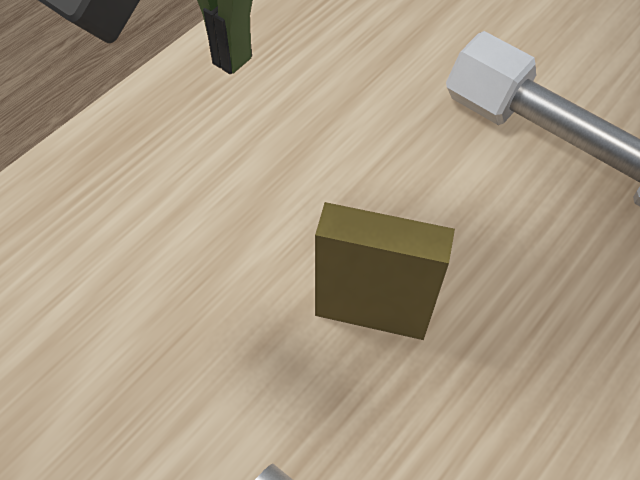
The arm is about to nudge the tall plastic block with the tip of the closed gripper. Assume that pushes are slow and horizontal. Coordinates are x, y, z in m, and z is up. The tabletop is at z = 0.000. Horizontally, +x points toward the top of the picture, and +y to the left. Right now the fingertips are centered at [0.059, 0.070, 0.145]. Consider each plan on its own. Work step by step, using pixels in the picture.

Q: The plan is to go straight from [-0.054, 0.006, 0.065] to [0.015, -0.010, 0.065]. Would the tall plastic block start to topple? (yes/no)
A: Center of mass: [378, 276]
Path: [363, 346] to [389, 229]
The push is 0.065 m up, and the edge of the base is 0.010 m past the center of mass.
Tipping takes table friction over about 0.2, and most tables have more.
Answer: yes

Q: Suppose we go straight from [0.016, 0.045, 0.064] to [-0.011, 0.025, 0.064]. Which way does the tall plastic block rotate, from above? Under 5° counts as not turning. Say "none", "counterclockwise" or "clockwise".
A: Center of mass: [378, 276]
Path: [289, 226] to [325, 271]
Looking along the push, its line passes 0.027 m right of the center of mass.
Pushing on the right turns it counterclockwise.
Answer: counterclockwise
